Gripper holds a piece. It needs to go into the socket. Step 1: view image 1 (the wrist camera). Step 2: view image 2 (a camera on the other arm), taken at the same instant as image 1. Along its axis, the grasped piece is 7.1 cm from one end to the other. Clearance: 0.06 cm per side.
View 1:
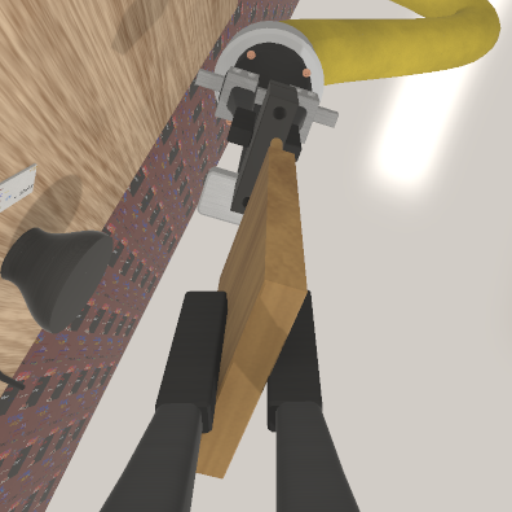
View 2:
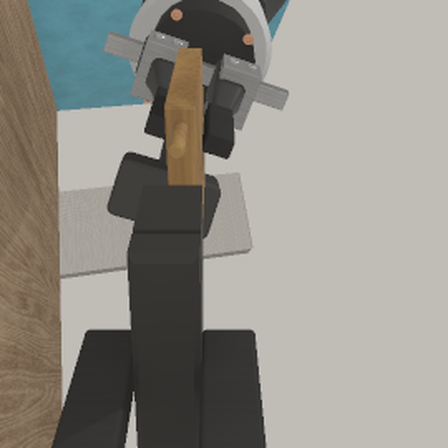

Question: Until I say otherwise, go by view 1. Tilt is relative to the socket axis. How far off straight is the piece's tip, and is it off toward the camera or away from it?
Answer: 1.9°, toward the camera
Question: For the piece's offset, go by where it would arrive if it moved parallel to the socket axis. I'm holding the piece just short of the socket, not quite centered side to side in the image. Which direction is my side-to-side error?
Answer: Leftward.
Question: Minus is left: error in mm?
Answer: -1 mm
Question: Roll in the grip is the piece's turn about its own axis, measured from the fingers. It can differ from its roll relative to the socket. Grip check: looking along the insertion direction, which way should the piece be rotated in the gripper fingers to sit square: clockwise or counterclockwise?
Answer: Counterclockwise
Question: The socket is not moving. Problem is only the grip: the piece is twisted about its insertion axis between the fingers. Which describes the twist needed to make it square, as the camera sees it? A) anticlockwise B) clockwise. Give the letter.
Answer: A
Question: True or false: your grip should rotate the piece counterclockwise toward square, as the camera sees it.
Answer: True
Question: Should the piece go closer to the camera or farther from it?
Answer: Closer
